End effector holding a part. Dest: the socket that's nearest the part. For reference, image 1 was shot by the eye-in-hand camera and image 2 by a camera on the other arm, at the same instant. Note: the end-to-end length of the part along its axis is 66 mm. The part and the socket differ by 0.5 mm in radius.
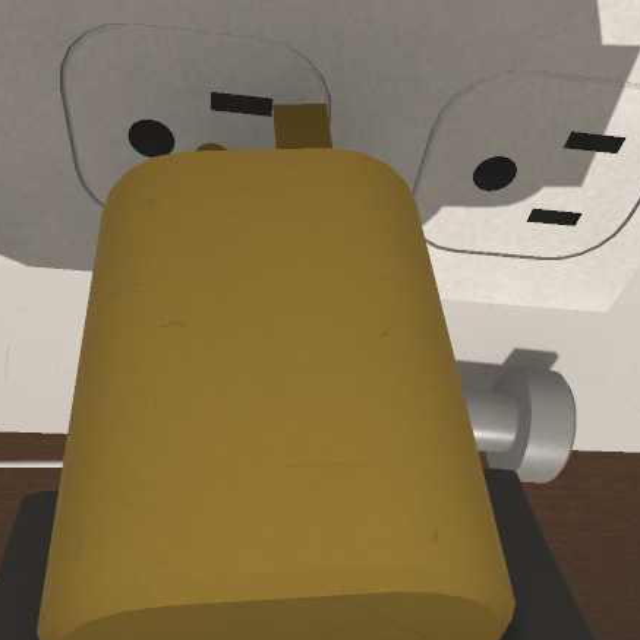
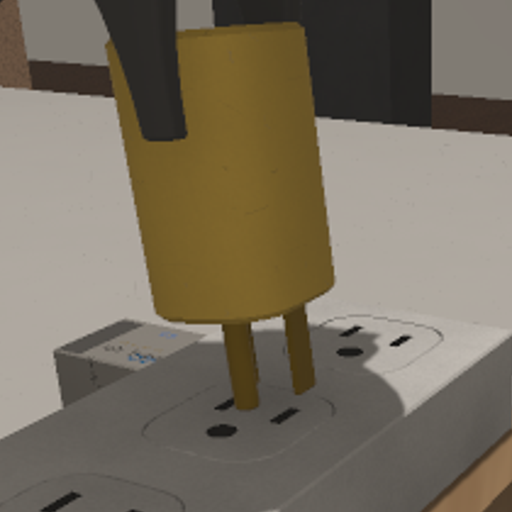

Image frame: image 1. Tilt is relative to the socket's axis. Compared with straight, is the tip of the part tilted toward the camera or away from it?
The tip is tilted 7° away from the camera.
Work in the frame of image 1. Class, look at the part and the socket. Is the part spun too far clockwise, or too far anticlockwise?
anticlockwise
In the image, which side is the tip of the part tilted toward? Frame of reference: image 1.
Left
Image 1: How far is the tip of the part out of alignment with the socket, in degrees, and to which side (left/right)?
3 degrees, left
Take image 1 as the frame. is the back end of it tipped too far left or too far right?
right
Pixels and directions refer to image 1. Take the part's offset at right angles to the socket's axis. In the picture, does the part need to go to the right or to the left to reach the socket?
It needs to go to the left.
